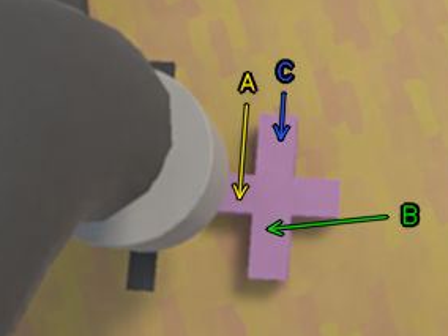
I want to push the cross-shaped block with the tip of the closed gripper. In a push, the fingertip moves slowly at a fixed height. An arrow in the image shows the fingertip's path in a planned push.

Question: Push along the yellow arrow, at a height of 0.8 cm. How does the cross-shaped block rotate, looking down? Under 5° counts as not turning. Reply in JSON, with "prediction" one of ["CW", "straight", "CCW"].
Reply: {"prediction": "CCW"}
